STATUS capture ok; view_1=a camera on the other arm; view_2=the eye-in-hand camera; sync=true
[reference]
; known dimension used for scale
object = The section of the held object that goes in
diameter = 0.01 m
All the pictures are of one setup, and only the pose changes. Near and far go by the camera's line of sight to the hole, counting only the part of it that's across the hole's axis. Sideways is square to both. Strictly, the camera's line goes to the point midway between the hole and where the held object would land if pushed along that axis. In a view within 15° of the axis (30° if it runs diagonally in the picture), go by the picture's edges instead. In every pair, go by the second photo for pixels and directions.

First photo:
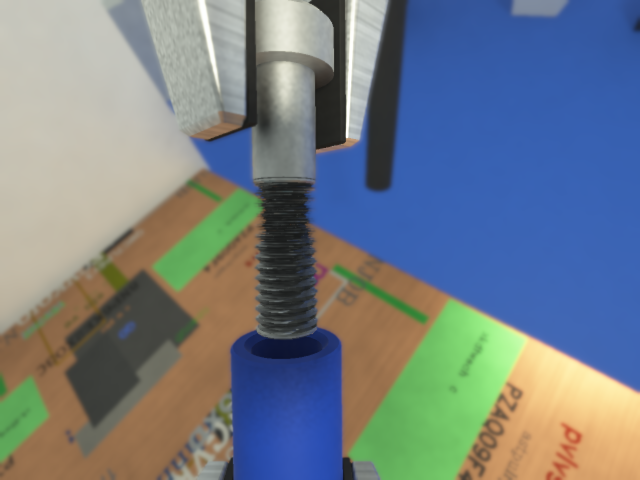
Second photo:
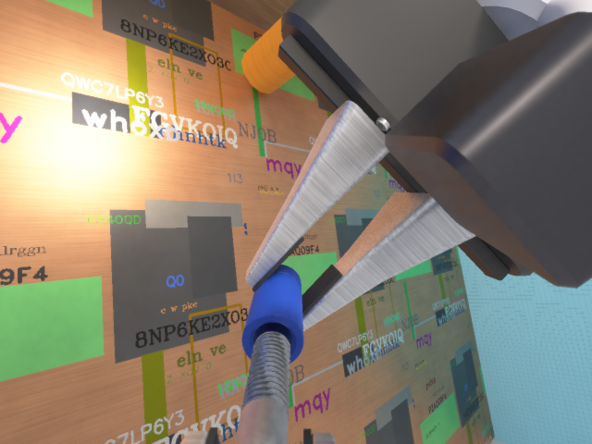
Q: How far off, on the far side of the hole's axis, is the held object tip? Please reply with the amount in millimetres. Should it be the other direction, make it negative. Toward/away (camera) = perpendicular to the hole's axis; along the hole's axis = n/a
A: 0
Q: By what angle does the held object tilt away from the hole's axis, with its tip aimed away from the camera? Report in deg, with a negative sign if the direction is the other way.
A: 0
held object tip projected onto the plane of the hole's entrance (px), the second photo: [272, 341]
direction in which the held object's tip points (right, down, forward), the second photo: [-0.01, -0.23, 0.97]

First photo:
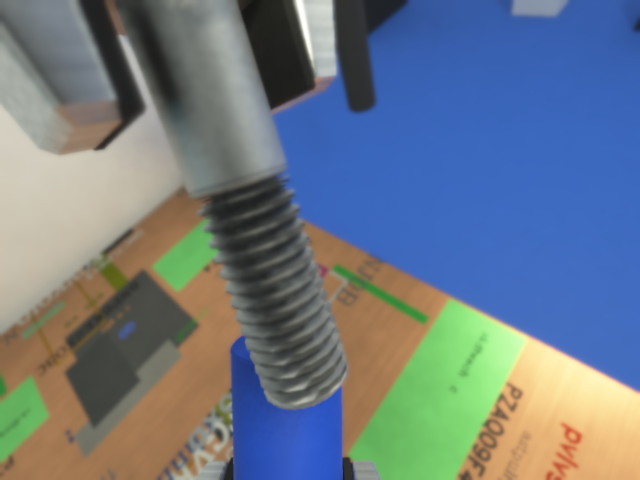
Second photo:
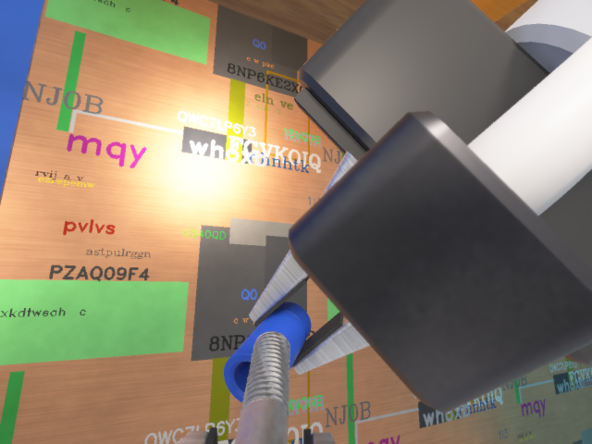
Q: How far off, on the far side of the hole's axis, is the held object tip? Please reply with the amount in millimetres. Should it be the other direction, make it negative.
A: -16
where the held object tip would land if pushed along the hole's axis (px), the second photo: [274, 343]
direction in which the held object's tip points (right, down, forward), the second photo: [-0.01, -0.23, 0.97]

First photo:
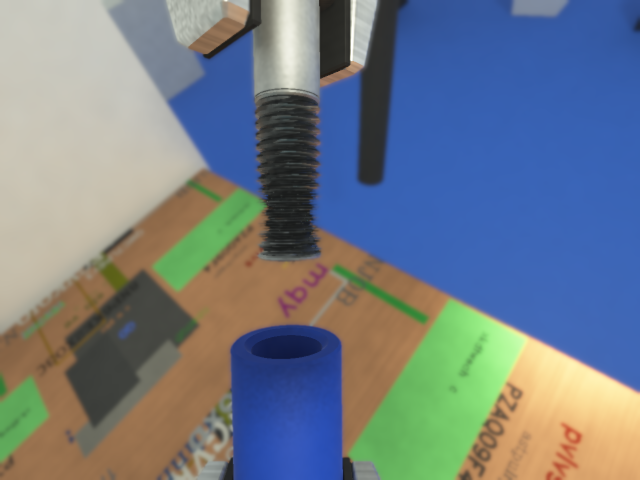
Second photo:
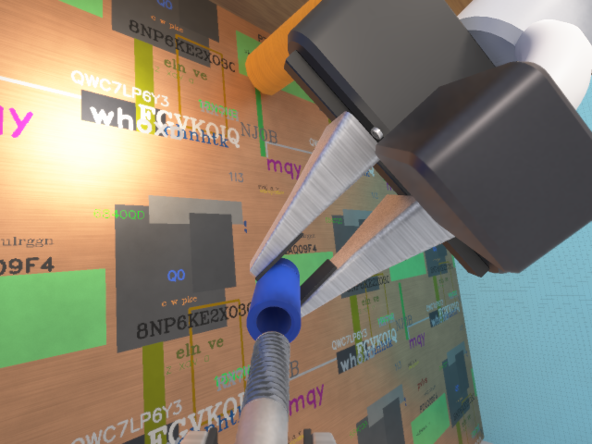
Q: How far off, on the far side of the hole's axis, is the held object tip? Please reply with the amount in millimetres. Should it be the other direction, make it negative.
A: -2
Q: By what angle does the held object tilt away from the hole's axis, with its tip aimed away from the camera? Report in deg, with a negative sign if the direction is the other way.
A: 0
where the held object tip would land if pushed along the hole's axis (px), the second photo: [275, 319]
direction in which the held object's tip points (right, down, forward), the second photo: [-0.01, -0.23, 0.97]

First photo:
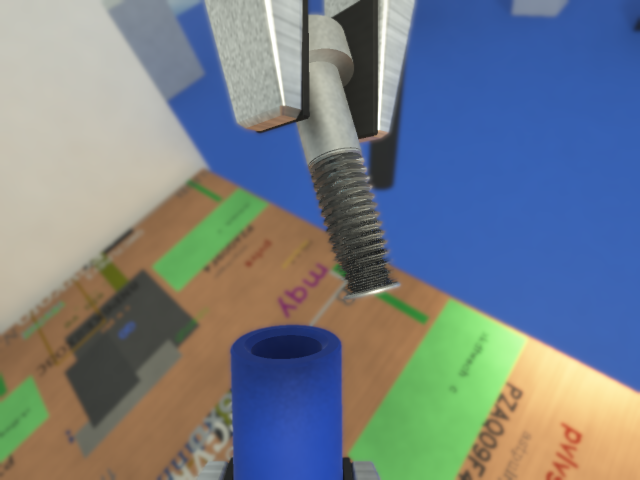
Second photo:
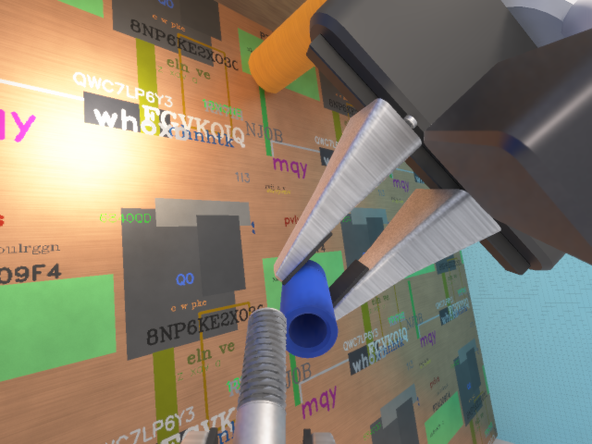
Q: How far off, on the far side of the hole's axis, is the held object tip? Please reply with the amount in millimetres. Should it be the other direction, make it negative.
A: -8
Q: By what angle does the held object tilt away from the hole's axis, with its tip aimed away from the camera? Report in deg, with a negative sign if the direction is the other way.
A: -19
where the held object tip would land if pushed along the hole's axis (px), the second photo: [269, 305]
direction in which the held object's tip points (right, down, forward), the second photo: [-0.02, -0.53, 0.85]

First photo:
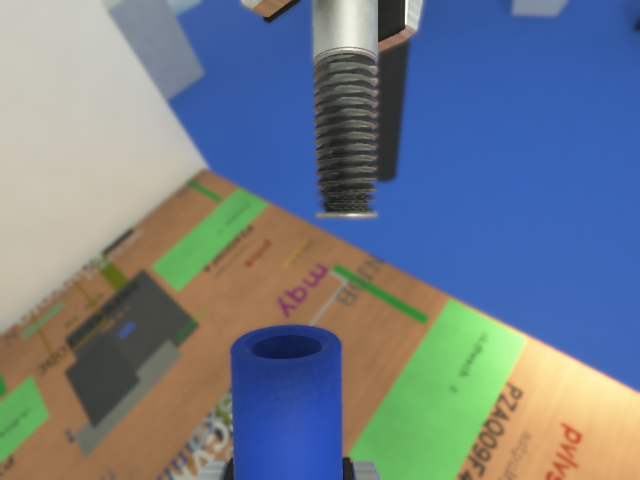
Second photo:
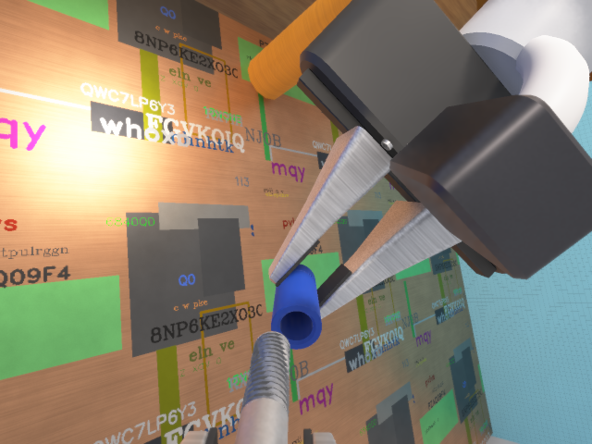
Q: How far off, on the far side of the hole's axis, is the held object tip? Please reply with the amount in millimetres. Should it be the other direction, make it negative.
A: -6
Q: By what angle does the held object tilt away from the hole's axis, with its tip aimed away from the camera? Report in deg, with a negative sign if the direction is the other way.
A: 0
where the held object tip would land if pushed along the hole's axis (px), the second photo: [276, 309]
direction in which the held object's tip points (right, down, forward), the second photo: [-0.01, -0.23, 0.97]

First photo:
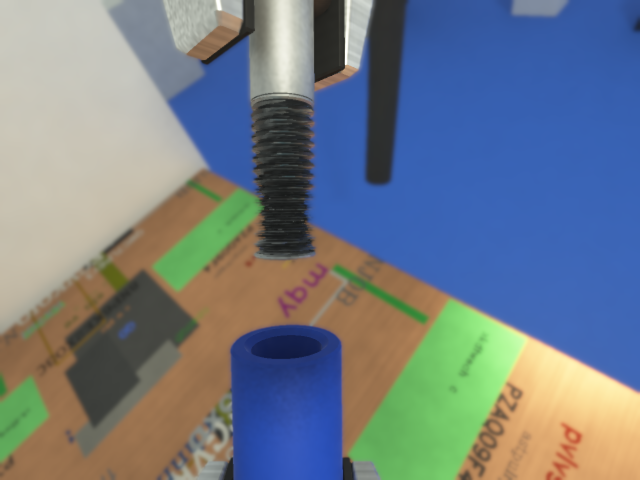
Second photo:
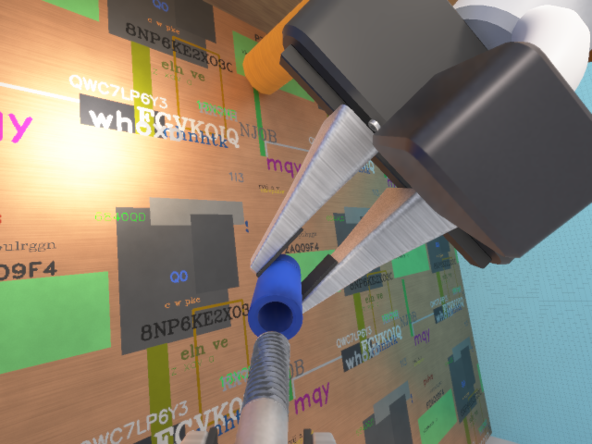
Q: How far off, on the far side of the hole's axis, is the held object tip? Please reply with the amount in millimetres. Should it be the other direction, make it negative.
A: 0
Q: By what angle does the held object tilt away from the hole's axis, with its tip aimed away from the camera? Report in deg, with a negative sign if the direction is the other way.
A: 0
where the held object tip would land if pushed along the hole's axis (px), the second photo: [275, 319]
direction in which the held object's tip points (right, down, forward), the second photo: [-0.01, -0.23, 0.97]
